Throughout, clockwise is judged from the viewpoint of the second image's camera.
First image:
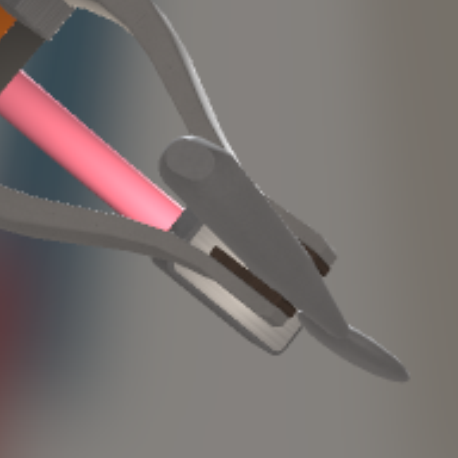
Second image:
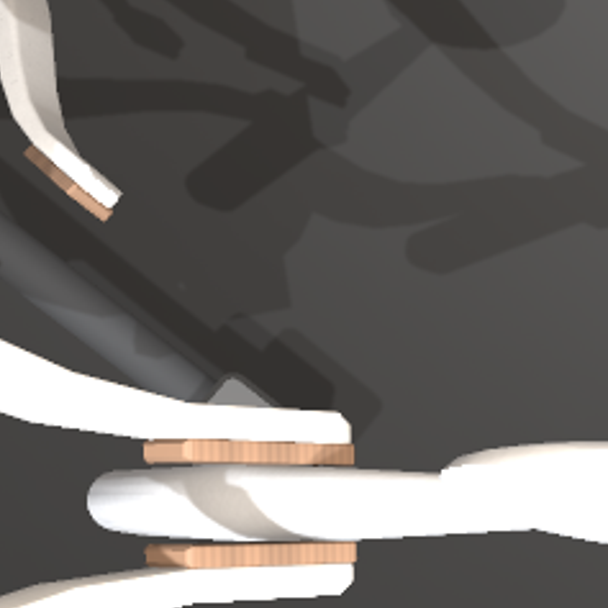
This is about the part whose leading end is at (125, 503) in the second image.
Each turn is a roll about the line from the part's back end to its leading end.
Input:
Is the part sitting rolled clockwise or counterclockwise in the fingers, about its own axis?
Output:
clockwise
